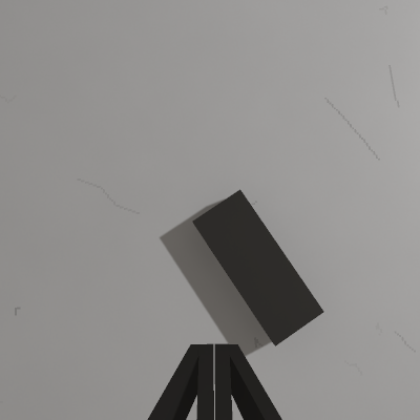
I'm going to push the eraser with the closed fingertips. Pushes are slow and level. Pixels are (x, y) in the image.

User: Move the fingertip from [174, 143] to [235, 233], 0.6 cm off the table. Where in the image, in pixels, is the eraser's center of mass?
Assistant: [256, 266]

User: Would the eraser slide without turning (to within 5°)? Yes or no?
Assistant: Yes
